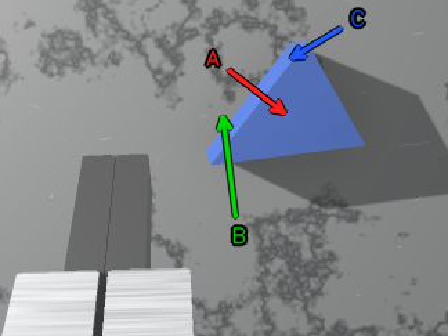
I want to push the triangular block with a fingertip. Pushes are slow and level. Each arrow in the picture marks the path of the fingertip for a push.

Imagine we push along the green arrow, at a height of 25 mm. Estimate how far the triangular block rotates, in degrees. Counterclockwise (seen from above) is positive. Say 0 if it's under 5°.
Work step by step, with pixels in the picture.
The push goes from (235, 216) to (223, 117).
In the picture, it goes mostly up.
The center of mass is at (286, 113).
The push's line passes left of the center of mass.
Pushing up, left of the center of mass, turns it clockwise.
Answer: -33
